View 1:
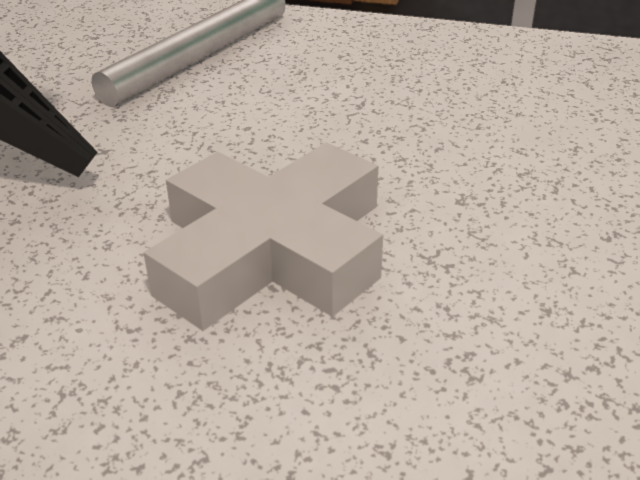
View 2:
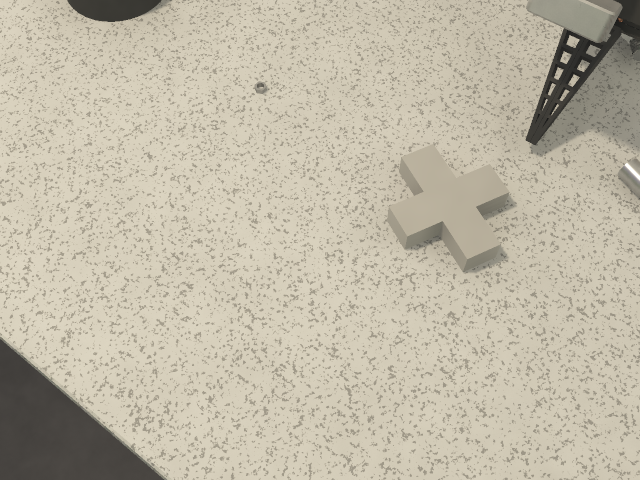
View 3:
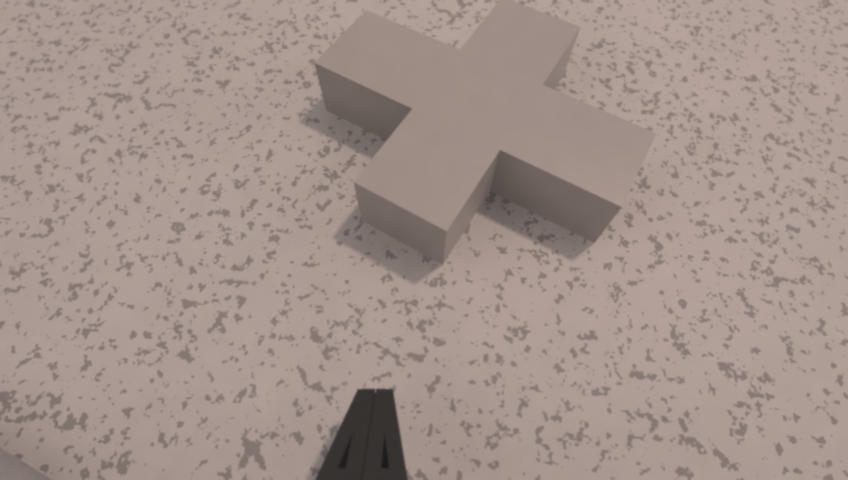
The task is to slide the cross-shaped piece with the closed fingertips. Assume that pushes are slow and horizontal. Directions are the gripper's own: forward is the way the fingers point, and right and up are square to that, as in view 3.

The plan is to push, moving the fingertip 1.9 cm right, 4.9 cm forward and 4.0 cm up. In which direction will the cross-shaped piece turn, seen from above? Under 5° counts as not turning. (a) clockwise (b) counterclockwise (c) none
c

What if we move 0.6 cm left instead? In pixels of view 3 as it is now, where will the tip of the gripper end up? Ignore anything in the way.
[349, 408]
